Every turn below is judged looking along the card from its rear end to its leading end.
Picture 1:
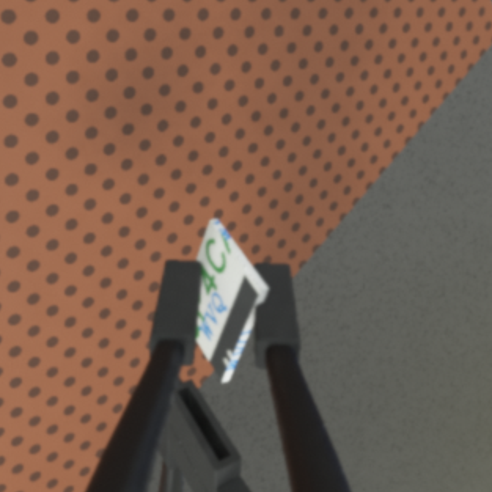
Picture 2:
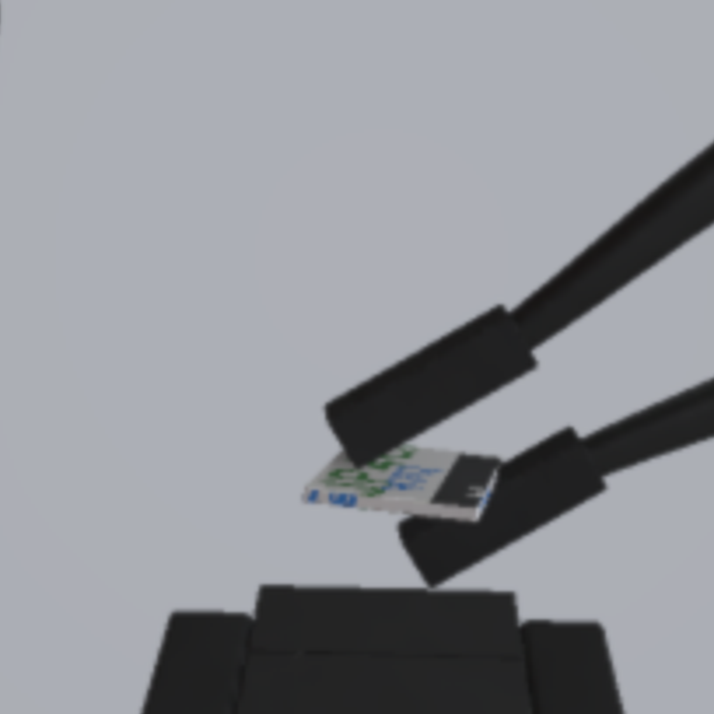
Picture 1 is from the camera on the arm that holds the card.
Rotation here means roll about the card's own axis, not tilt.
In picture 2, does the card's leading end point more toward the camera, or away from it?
toward
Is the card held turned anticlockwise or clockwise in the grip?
anticlockwise
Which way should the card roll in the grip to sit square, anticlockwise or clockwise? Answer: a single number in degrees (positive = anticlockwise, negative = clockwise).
-32
